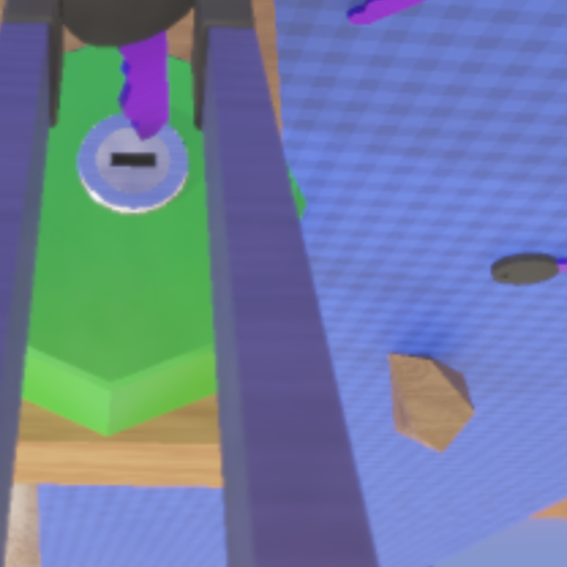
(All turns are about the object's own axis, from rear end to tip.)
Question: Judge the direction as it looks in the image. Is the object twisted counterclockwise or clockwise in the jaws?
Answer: Counterclockwise
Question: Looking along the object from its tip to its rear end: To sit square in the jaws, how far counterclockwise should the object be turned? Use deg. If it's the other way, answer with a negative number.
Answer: 25
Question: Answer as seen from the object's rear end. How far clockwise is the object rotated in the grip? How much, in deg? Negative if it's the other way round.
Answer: -25
